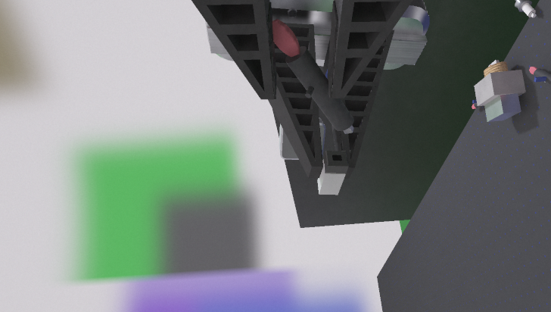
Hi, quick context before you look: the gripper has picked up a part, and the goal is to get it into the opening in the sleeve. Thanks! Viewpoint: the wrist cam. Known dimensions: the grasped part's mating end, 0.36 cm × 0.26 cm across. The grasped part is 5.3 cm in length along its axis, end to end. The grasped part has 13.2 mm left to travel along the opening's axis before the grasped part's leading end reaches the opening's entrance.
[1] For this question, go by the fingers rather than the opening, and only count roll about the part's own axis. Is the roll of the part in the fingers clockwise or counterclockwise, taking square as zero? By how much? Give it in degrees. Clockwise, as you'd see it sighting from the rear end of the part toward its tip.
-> Unclear from this view: probably between 53 degrees clockwise and 17 degrees clockwise. I'd look again from closer, or from another side.
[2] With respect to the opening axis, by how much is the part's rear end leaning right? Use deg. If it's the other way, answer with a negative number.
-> -39
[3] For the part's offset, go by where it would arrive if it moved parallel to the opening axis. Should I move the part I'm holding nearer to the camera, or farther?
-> I should move it nearer.
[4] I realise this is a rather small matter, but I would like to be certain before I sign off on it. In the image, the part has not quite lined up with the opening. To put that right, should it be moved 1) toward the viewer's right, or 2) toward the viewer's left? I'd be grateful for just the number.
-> 2
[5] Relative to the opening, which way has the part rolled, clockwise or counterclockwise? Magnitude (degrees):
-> Unclear from this view: probably between 33 degrees clockwise and 4 degrees counterclockwise. I'd look again from closer, or from another side.
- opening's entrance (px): [337, 157]
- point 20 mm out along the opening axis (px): [347, 125]
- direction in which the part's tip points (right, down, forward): [0.55, 0.58, 0.61]
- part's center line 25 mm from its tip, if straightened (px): [366, 81]
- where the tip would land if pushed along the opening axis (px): [342, 151]
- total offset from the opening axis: 4.5 mm
